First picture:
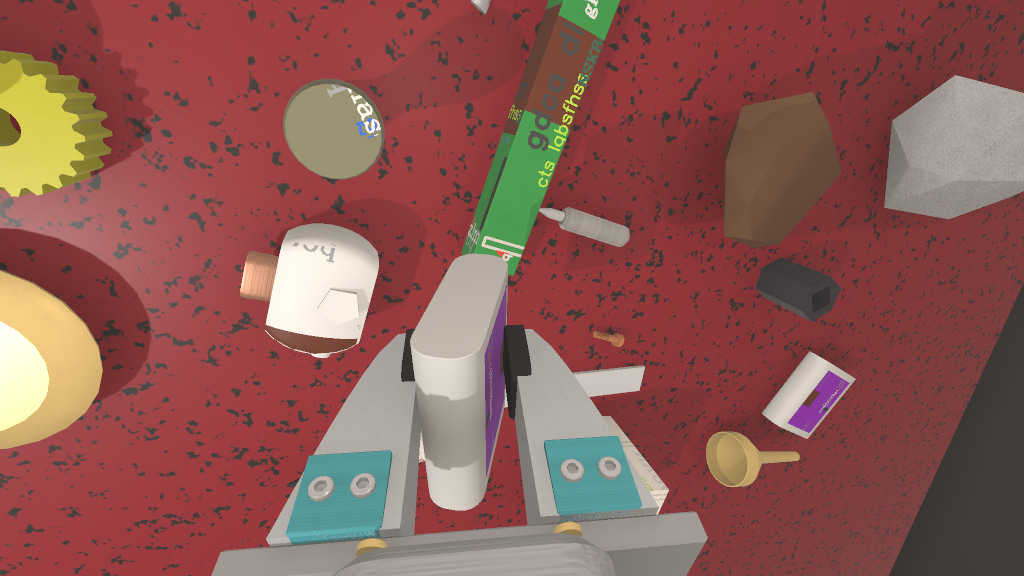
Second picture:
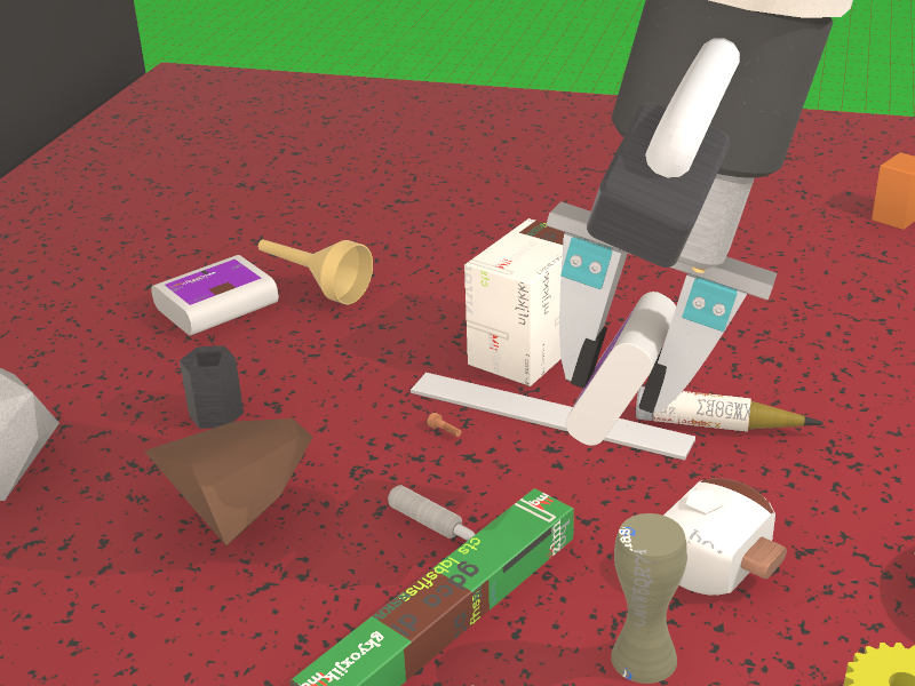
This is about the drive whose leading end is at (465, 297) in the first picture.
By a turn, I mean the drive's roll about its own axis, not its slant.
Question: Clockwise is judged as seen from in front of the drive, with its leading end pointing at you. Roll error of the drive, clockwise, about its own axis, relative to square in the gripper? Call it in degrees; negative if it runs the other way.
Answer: +15
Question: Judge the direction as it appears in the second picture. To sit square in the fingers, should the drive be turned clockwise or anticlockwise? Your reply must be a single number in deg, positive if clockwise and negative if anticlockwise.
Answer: -15
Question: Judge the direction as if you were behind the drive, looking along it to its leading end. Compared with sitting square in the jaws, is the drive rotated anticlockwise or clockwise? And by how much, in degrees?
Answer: Anticlockwise, 15°
